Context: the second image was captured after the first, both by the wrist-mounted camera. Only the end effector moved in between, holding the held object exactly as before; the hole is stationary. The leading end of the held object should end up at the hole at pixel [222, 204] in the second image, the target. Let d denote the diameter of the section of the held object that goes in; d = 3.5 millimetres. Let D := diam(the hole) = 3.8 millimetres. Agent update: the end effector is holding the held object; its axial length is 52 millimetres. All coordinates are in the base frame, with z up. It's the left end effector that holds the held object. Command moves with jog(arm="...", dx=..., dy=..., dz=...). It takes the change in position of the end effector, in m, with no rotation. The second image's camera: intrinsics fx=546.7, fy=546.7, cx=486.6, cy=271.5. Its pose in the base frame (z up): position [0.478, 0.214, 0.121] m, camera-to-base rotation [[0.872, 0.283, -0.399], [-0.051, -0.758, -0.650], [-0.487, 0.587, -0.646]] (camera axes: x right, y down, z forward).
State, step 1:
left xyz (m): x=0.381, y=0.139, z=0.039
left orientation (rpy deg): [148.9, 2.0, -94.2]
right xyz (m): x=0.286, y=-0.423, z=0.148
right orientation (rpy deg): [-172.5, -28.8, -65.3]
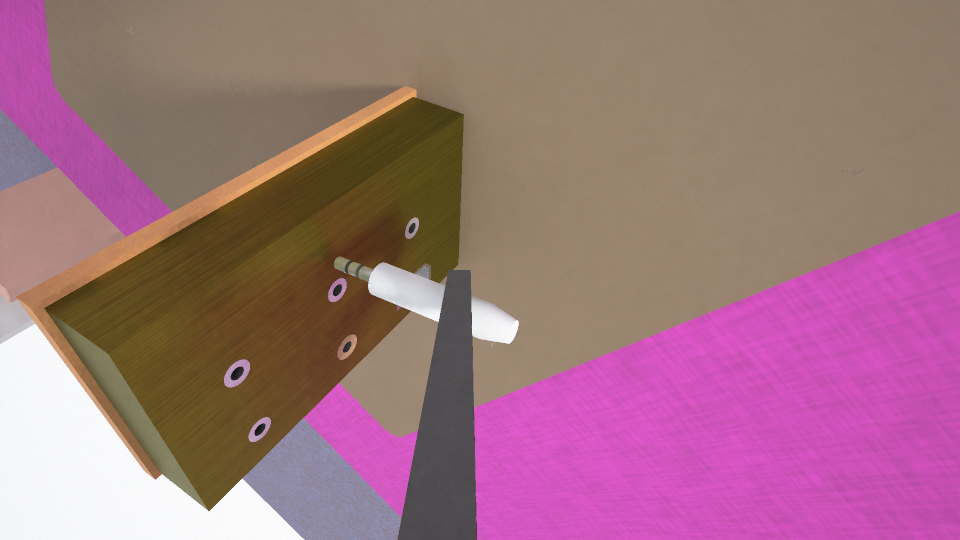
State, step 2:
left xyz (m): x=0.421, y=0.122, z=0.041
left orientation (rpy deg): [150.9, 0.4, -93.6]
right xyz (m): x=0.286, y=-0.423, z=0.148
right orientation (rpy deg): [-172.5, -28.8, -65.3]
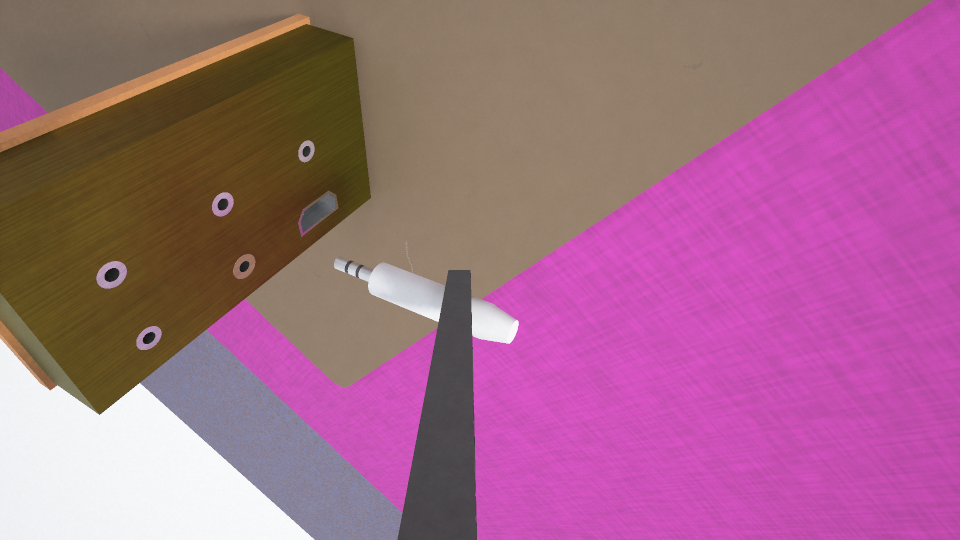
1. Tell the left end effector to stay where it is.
jog(arm="left", dx=0.000, dy=0.000, dz=0.000)
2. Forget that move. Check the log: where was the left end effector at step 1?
x=0.381, y=0.139, z=0.039
